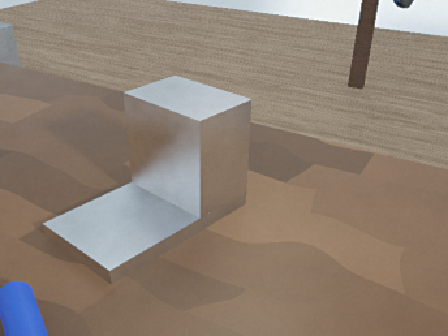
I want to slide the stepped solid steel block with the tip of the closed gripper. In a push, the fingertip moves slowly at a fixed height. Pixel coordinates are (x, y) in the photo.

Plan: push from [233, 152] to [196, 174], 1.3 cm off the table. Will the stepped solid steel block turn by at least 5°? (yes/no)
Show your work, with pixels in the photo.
In the photo, it goes mostly left.
The center of mass is at [176, 163]. Projected to the push's height, it's at [177, 186].
The push's line passes through the center of mass.
Pushing left, through the center of mass, slides it with almost no turn.
Answer: no
